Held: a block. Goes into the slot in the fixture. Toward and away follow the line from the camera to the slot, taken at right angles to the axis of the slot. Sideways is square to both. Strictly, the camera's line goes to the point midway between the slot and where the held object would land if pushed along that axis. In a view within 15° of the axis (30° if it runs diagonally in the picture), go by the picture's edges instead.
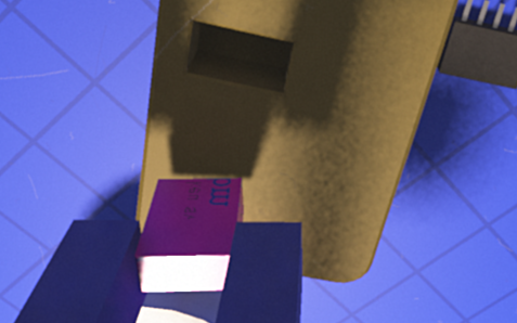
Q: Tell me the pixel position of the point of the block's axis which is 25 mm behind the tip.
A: (188, 262)

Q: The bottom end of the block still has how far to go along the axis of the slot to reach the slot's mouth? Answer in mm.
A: 6.6 mm

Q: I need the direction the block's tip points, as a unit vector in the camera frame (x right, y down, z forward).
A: [-0.06, -0.54, 0.84]

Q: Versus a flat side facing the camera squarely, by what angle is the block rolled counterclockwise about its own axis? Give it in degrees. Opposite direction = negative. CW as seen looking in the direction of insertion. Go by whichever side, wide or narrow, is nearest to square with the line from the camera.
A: 14

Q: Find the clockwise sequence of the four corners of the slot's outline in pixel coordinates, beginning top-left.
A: (192, 20), (293, 43), (283, 94), (185, 73)

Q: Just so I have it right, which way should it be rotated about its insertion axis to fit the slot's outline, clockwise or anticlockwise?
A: Clockwise

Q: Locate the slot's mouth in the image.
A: (239, 58)

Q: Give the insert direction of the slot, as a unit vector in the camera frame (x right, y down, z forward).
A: [-0.01, -0.51, 0.86]

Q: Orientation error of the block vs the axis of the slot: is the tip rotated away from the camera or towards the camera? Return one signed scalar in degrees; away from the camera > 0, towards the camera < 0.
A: -1

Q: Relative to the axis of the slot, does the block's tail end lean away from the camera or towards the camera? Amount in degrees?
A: Away, 1°

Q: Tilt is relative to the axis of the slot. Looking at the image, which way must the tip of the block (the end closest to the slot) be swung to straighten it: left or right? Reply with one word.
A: right

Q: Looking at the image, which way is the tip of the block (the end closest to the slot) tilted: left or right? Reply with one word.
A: left

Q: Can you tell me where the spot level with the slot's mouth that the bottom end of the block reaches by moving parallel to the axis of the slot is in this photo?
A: (206, 180)

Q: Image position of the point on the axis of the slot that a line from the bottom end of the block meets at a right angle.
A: (235, 69)

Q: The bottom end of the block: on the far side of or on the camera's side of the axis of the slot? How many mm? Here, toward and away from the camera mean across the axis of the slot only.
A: Far side, 31.9 mm

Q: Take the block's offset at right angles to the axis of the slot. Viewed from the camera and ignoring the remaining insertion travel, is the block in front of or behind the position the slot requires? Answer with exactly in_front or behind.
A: behind

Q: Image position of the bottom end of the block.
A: (202, 194)
